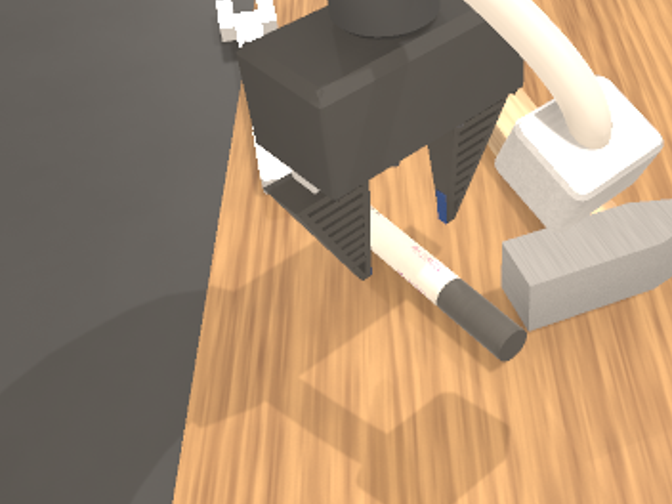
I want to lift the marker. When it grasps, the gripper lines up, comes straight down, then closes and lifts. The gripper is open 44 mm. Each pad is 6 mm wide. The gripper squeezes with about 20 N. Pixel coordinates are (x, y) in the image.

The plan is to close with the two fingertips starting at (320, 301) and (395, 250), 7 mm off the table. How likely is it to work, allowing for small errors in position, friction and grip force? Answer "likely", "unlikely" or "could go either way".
unlikely
